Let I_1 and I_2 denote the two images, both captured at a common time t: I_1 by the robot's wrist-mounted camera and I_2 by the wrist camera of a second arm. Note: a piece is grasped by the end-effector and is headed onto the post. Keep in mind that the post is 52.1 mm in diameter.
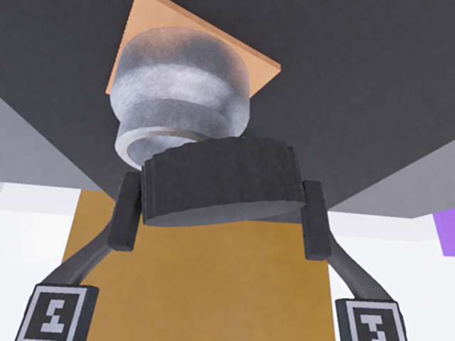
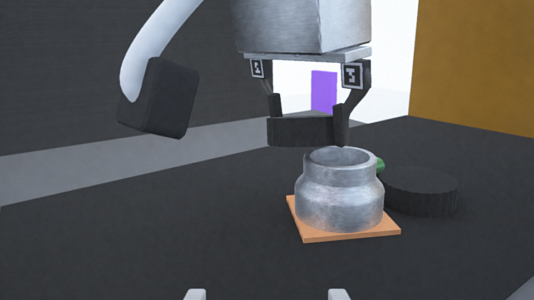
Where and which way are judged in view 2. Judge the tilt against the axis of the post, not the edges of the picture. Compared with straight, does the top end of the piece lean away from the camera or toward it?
away
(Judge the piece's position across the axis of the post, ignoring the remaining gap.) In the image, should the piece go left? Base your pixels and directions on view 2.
No
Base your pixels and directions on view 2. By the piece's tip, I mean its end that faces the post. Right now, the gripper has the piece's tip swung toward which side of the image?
Right
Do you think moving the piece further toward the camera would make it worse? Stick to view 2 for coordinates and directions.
No
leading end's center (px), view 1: (220, 167)
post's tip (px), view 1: (176, 159)
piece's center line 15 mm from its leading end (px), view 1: (224, 204)
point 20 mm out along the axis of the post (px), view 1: (170, 202)
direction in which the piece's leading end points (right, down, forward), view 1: [-0.12, -0.95, 0.28]
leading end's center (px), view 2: (307, 142)
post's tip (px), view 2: (339, 155)
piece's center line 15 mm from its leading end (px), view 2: (307, 122)
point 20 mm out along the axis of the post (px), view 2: (340, 129)
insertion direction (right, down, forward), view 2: [0.03, 0.95, 0.30]
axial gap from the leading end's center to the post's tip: 8 mm
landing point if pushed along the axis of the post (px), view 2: (307, 153)
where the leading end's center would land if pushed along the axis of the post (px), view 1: (221, 149)
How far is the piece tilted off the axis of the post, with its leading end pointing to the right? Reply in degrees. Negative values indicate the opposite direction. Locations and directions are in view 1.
-10
